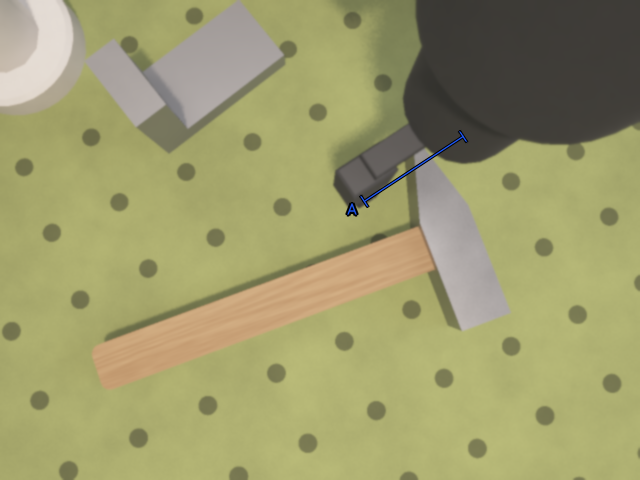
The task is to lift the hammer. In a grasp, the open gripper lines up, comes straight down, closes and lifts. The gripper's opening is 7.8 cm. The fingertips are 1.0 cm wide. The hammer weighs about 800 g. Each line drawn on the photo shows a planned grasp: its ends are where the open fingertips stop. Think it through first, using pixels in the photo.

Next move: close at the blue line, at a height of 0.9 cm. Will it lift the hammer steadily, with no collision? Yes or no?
Open fingertips: (364, 201) and (463, 136)
Way in: clear.
The fingers overlap it by 2.3 cm from their tips.
Width at the pads: 1.3 cm
Once gripped, the pads press on it about 15° from head-on.
Weight: about 800 g
Center of mass: (430, 252), 5.6 cm horizontally from the middle of where it's gripped
That's more twist than the pads can resist.
Answer: No
